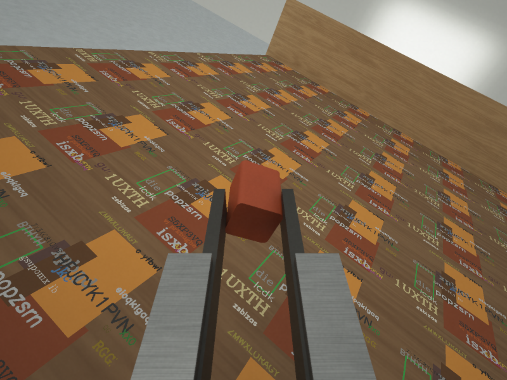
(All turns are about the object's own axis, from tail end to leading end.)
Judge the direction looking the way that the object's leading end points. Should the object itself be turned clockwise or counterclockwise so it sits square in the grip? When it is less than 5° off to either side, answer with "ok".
Counterclockwise

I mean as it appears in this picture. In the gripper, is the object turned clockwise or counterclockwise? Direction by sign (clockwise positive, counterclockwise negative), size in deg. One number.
21.3

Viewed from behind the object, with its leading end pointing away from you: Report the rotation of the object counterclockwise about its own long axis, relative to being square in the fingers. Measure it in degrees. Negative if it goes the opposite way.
-21.3

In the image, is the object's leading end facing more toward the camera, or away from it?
Away
